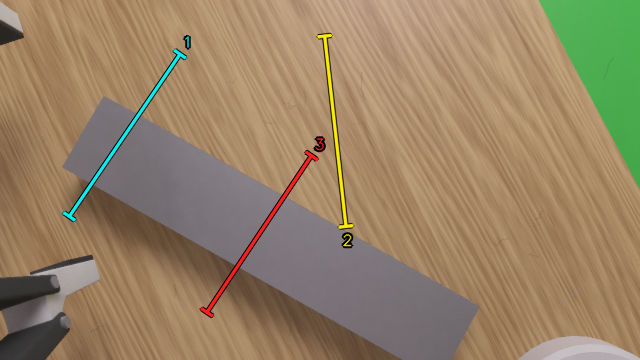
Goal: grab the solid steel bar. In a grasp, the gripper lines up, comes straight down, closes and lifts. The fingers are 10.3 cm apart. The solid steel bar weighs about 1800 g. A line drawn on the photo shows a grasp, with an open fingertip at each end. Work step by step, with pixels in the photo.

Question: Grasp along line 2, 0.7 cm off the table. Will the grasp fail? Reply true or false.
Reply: Open fingertips: (324, 36) and (345, 226)
Way in: a finger hits the solid steel bar at (346, 232).
Answer: true
